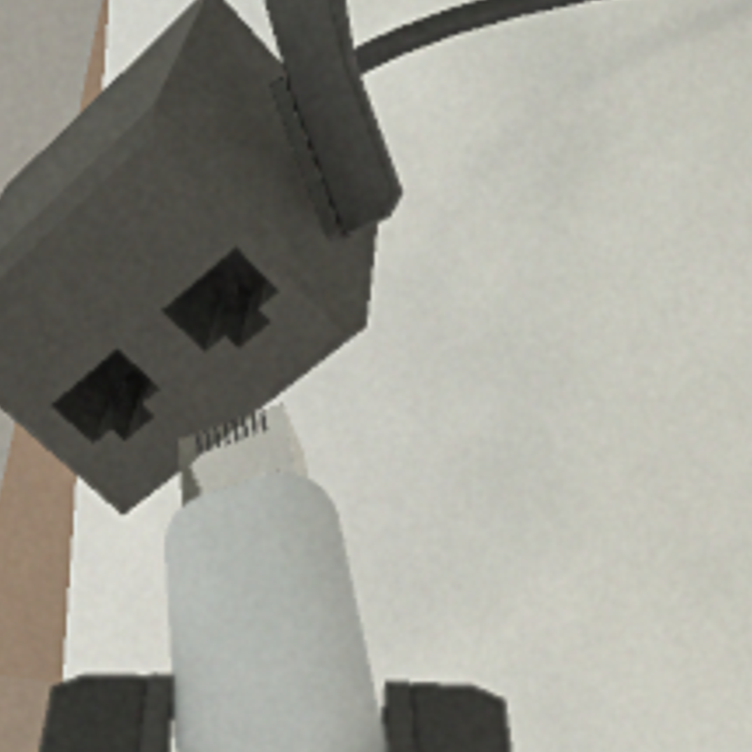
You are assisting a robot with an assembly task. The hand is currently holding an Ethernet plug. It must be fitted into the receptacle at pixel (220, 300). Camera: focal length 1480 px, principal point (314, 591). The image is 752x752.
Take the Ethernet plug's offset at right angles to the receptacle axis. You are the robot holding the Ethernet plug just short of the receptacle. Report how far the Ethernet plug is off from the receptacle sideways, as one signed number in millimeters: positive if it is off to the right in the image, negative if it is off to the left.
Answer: +6 mm
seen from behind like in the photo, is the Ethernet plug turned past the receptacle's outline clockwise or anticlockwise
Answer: clockwise
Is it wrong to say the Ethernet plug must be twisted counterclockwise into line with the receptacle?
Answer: No
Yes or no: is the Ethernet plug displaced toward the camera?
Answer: No
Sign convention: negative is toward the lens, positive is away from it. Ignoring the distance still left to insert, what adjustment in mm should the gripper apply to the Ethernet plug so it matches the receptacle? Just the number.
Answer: -4
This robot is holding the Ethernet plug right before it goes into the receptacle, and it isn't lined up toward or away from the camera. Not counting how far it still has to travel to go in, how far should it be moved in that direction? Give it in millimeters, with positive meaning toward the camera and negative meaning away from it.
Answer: +4 mm
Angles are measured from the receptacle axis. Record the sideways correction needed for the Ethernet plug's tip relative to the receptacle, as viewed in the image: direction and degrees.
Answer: Right, 11°
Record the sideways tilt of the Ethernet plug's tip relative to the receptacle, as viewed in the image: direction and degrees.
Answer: Left, 11°
